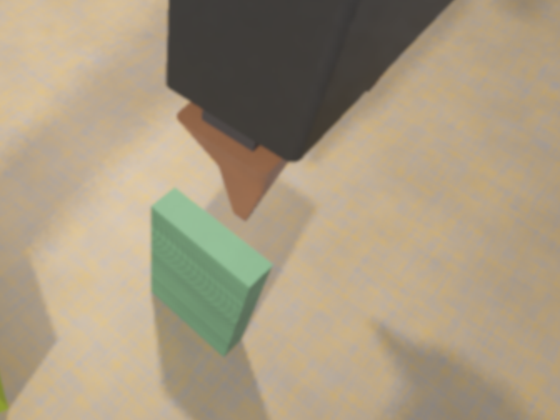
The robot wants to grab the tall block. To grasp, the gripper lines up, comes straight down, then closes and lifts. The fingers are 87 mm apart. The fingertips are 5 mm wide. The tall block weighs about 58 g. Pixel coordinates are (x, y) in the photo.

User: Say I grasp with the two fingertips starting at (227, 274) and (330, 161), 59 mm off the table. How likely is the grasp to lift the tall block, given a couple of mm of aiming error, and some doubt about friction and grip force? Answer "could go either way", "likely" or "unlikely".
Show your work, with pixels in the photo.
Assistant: Way in: a finger hits the tall block at (238, 251).
Answer: unlikely
